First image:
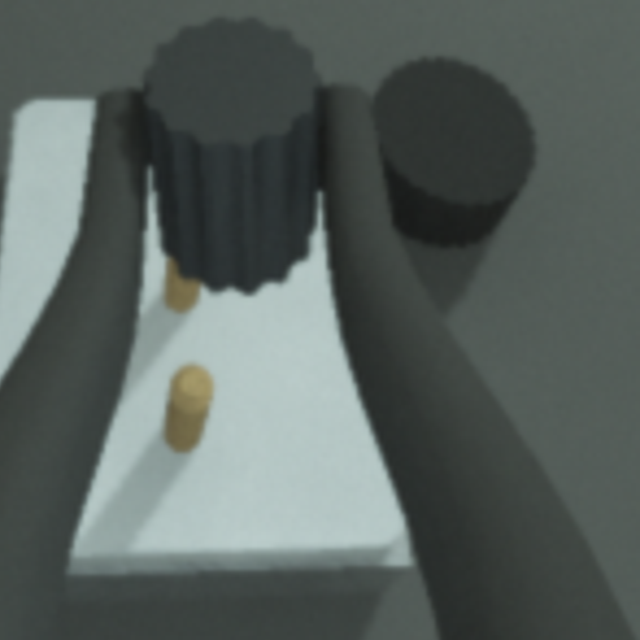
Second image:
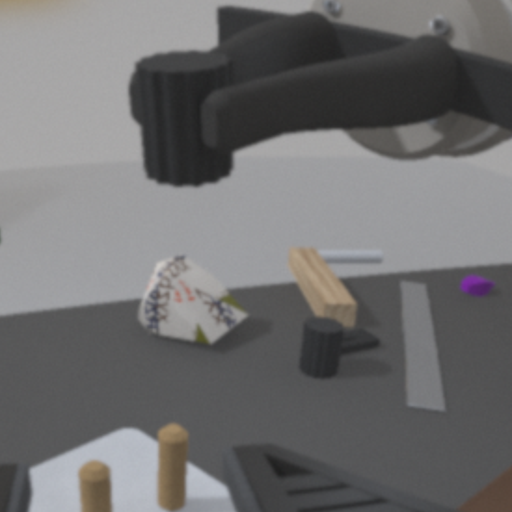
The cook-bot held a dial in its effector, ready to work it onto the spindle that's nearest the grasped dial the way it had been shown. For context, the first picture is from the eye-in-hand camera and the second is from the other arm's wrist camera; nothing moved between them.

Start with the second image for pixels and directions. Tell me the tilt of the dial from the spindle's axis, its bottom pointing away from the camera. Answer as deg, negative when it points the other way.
13
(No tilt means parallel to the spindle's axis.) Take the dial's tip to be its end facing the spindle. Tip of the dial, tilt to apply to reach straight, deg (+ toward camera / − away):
13°
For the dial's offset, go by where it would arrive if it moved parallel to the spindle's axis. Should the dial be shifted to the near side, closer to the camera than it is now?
Yes
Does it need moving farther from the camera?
No.
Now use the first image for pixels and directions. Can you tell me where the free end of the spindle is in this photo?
(192,383)
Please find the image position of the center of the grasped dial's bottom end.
(236,223)
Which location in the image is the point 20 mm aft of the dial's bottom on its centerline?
(232,98)
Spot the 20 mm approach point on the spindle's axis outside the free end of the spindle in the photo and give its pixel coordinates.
(203,334)
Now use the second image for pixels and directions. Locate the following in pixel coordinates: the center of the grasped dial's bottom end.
(188,169)
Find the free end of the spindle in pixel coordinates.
(173,428)
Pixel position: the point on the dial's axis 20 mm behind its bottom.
(183,75)
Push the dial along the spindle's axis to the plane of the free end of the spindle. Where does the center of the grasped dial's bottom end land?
(181,423)
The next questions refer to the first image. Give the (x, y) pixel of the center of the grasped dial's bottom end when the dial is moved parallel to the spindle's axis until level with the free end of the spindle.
(194,404)
